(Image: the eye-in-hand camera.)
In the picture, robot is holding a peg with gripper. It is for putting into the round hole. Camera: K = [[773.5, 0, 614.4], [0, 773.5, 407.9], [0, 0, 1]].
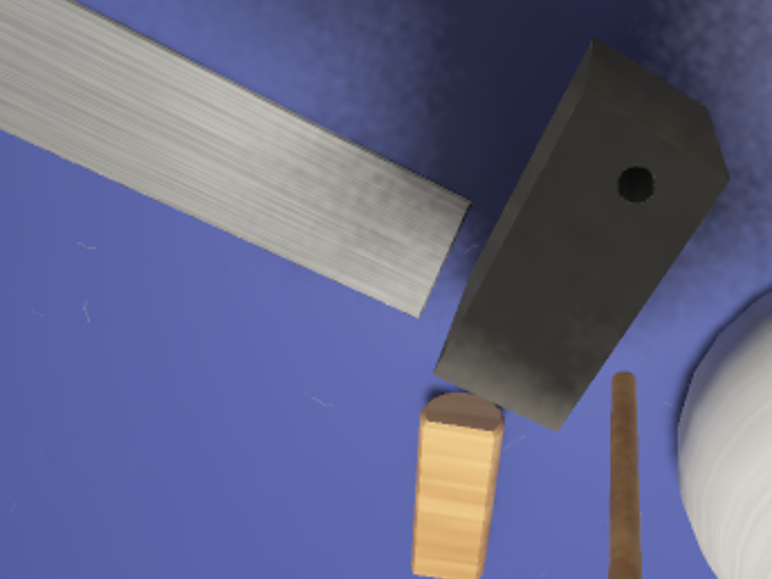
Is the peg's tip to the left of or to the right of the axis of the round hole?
left
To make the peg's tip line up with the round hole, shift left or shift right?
right
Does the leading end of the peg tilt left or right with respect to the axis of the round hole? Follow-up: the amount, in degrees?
0°
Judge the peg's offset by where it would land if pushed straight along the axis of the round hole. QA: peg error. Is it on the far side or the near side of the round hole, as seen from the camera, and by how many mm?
Far side, 33.6 mm
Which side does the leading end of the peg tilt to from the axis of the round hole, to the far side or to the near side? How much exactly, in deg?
2° to the near side
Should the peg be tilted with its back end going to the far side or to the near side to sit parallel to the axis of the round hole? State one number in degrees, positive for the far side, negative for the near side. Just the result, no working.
-2
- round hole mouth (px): (636, 185)
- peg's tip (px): (623, 381)
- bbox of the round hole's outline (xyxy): [617, 167, 654, 203]
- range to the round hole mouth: 13.8 cm
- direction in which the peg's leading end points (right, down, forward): [0.00, -0.61, 0.79]
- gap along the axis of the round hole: 9.8 mm
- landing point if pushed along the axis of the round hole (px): (624, 353)
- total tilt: 2°
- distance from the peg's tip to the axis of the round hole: 33.7 mm
